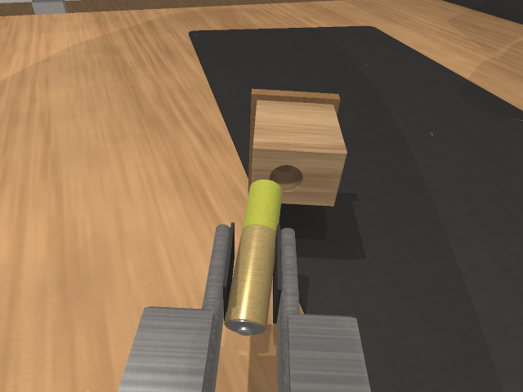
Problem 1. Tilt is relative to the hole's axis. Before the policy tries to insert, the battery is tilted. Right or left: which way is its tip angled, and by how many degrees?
Right, 6 degrees

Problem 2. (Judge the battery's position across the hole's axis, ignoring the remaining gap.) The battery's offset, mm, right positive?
-7 mm

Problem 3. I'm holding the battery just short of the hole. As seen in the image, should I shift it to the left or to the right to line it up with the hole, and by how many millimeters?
To the right, 7 mm

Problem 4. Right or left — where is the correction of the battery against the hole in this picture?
Right

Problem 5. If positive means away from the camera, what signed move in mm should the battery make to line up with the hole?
+3 mm

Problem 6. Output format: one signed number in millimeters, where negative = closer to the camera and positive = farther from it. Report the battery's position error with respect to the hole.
-3

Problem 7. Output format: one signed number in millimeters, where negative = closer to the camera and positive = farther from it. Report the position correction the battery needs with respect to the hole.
3

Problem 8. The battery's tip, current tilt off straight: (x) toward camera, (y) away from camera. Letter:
x
